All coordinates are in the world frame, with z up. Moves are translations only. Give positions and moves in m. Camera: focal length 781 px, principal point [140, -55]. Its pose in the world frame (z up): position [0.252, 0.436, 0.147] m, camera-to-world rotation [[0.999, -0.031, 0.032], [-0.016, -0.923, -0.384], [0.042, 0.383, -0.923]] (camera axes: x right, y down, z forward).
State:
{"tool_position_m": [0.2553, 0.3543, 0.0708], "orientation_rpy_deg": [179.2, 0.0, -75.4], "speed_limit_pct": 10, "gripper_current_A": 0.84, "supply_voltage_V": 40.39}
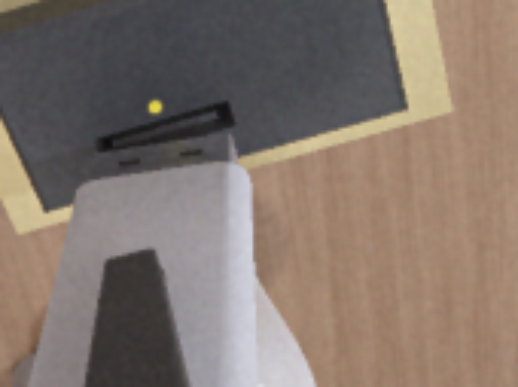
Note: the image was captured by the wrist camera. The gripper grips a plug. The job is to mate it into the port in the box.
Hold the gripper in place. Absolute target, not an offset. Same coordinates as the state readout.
[0.2553, 0.3543, 0.0708]
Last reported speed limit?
10%
